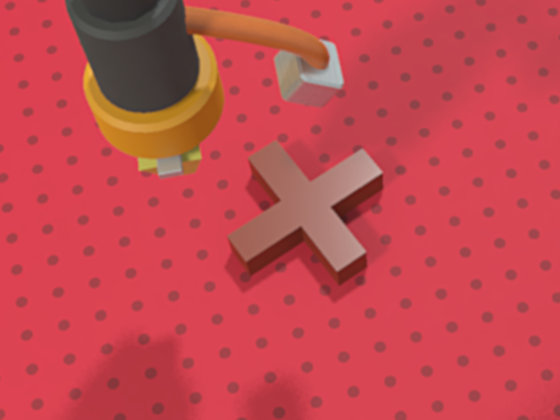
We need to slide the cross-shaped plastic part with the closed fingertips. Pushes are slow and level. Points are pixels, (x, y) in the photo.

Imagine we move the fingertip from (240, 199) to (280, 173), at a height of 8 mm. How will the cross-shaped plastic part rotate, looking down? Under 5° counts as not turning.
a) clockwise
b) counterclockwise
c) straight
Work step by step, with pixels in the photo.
In the photo, it goes mostly right.
The center of mass is at (307, 211).
The push's line passes above the center of mass.
Pushing right, above the center of mass, turns it clockwise.
Answer: a
